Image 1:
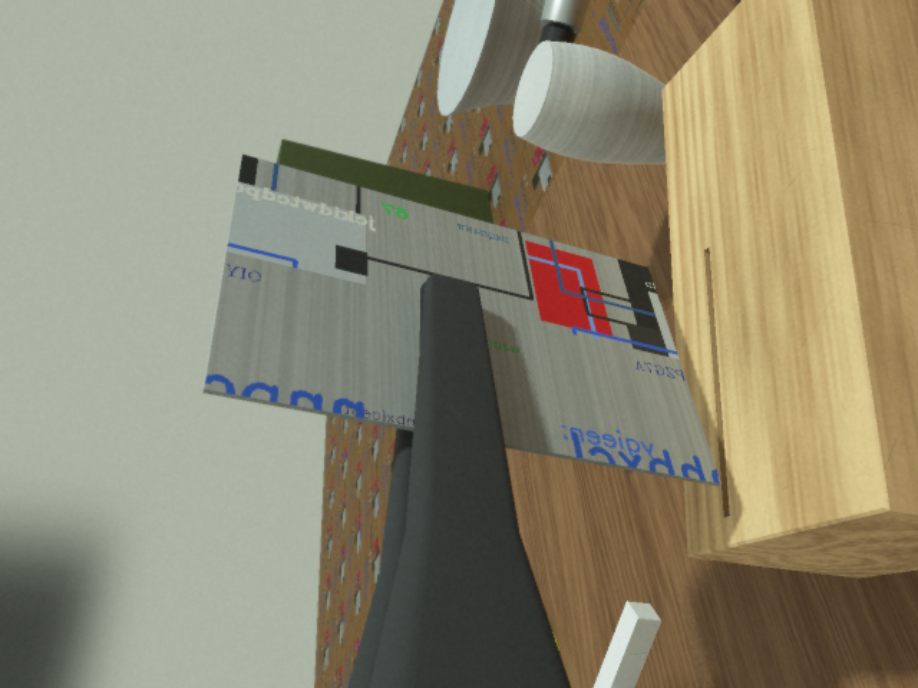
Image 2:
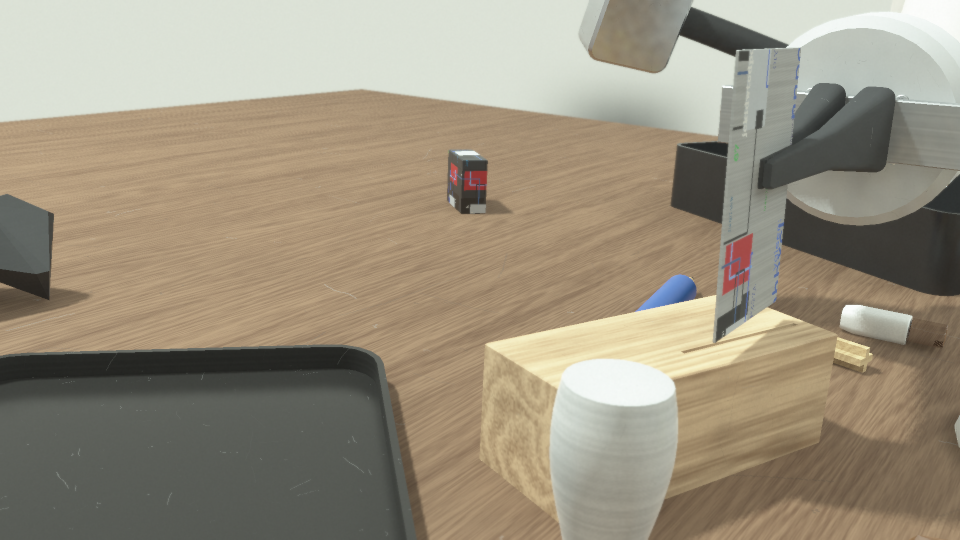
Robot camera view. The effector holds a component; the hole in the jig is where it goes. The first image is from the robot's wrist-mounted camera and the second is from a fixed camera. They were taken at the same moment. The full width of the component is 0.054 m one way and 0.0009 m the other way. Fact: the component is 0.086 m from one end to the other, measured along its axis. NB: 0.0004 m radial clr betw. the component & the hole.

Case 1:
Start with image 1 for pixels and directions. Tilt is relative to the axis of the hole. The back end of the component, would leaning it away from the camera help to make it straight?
Yes
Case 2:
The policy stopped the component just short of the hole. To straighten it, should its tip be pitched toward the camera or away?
Its tip should be pitched toward the camera.
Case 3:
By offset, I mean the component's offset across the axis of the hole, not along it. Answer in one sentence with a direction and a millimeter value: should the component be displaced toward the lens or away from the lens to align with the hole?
It should be displaced 2 mm toward the lens.
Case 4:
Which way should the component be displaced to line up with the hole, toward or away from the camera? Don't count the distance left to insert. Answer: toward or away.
toward
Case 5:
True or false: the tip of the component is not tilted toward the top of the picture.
True
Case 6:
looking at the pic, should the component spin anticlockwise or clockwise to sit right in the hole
clockwise
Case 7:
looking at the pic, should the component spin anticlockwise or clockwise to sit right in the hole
clockwise
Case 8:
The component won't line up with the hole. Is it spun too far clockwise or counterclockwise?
It's spun 20° too far counterclockwise.
